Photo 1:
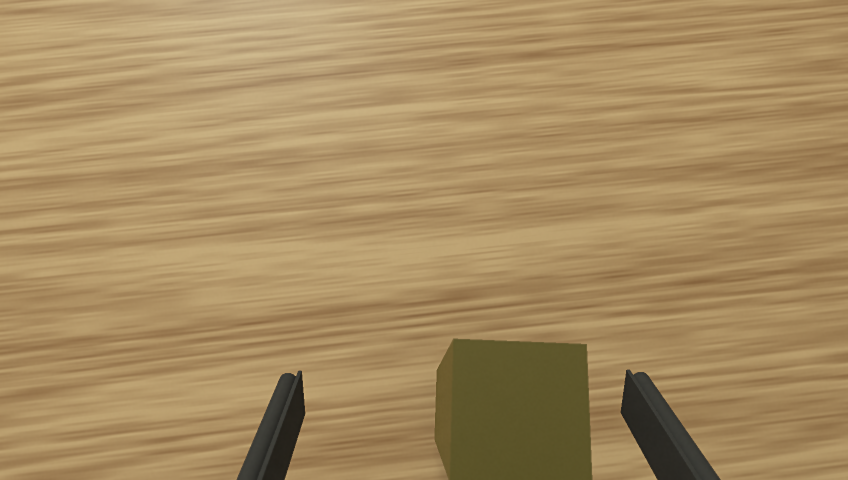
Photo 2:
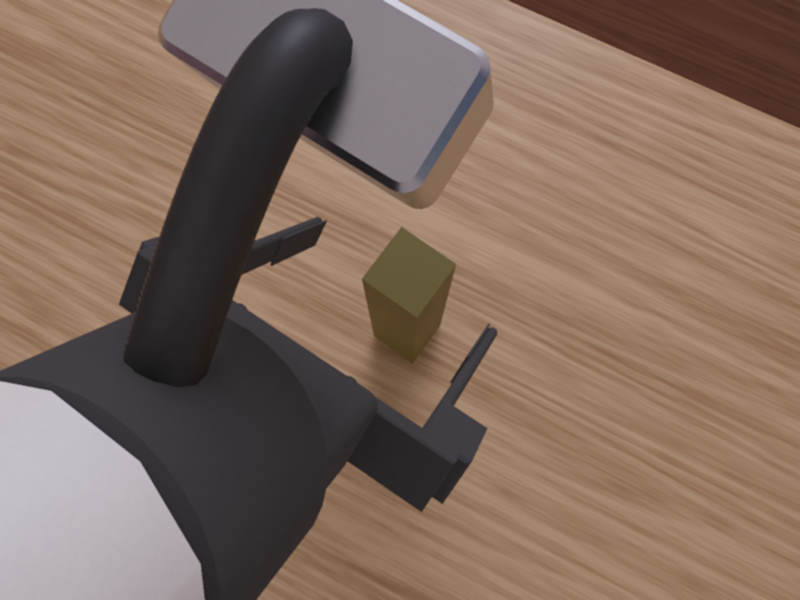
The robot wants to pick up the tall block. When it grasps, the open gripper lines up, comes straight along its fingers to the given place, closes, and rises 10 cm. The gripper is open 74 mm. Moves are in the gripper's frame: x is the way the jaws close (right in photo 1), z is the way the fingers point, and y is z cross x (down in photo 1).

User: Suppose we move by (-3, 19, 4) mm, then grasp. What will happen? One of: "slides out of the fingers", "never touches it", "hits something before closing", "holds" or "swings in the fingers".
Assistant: holds
